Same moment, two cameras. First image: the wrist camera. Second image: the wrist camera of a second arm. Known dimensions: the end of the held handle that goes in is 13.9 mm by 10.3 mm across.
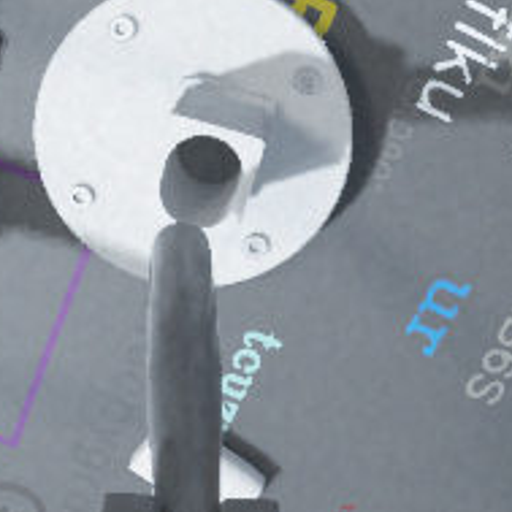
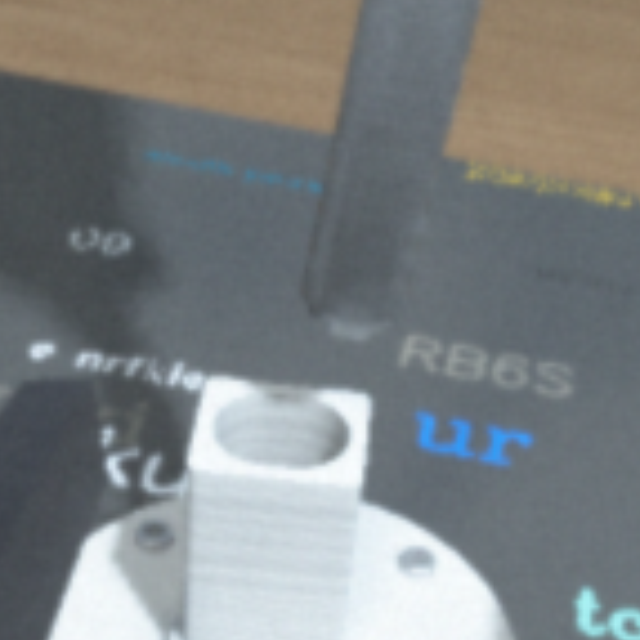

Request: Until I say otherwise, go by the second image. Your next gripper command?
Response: Swing the held handle's back end 6° left and 8° towards the camera, pivoting on its leading end. Turn it 7° clockwise, as seen from its back end. Move the held handle 7.4 mm left. Then guide it straight in.
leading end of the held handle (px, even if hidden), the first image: [179, 247]
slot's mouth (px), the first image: [200, 182]
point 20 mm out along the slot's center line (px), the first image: [191, 211]
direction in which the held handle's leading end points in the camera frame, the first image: [-0.07, -0.52, 0.85]
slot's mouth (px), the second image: [282, 430]
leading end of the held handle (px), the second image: [346, 326]
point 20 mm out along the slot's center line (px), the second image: [290, 314]
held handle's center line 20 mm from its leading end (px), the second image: [378, 189]
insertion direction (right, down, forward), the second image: [-0.14, 0.77, 0.62]
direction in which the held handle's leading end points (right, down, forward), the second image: [-0.24, 0.84, 0.49]
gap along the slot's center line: 19.3 mm
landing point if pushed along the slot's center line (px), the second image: [334, 437]
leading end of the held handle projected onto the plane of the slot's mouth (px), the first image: [189, 216]
